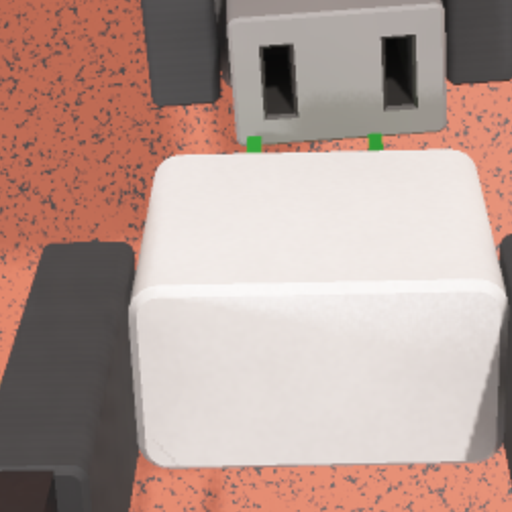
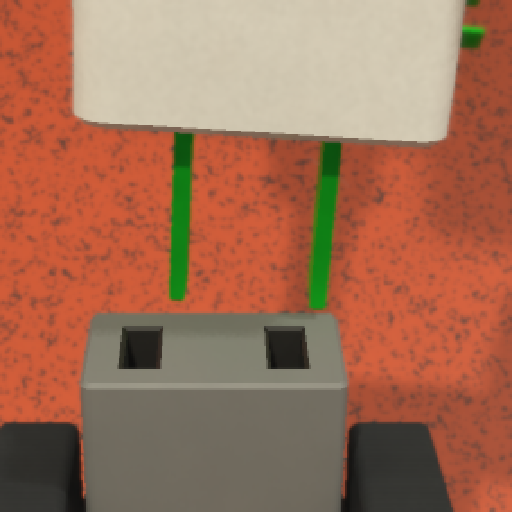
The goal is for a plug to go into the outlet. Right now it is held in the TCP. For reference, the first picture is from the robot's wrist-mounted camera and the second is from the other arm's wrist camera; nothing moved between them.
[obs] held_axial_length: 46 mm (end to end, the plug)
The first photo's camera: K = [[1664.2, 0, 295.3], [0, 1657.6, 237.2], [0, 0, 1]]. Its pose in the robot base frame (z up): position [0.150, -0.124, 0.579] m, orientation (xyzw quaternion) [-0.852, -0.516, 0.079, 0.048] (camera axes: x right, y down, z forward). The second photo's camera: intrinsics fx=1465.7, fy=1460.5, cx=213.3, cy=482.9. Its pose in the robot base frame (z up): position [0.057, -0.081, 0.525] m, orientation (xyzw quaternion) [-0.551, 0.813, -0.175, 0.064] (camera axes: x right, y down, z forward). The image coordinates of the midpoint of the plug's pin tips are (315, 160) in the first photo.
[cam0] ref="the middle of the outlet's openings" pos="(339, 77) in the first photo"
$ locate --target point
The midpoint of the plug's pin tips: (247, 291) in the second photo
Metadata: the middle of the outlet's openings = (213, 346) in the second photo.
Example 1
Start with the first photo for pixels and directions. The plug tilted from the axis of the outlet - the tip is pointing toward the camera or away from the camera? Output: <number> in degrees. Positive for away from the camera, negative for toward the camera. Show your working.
If it were straight, the plug would be seen about 25° from end-on
It's seen about 23° from end-on
Its tail end leans 25 - 23 = 2° toward the camera, so its tip points away from the camera
Answer: 2

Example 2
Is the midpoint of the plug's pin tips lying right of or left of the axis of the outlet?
left

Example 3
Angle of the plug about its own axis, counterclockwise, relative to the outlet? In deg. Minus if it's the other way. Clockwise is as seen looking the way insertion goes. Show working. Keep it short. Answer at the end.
Across its tip, its midline runs from (248, 162) to (381, 159)
Matched to the outlet, that would run from (248, 164) to (381, 156)
So it's rolled about 2° clockwise
Answer: -2

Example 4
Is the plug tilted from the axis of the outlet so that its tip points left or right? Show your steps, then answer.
Tip at (315, 160)
30 mm back along its center line: (317, 291)
If it were straight, that would be at (334, 299)
The difference has a component of 15.2 px left
At about 11.04 px/mm, that's 15.2 / 11.04 = 1.4 mm
Its tail end leans asin(1.4 / 30) = 3° that way, so its tip points right
Answer: right

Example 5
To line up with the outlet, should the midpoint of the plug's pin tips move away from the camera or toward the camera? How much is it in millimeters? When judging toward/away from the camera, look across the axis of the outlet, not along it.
8.5 mm toward

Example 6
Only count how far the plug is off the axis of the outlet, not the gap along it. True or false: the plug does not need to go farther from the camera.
True
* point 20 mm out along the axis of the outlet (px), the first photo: (354, 157)
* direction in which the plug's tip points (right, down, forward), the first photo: [0.00, -0.44, 0.90]
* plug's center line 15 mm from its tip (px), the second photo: (258, 135)
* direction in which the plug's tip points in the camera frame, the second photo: [-0.05, 0.83, 0.55]
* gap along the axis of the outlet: 1.3 mm
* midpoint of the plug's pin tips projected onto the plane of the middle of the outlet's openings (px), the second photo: (247, 304)
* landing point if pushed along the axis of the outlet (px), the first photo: (314, 155)

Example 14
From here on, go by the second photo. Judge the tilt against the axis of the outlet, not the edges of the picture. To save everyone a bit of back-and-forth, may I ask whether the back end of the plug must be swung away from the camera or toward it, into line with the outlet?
Away

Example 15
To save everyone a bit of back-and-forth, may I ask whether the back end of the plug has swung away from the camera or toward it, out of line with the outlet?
Toward
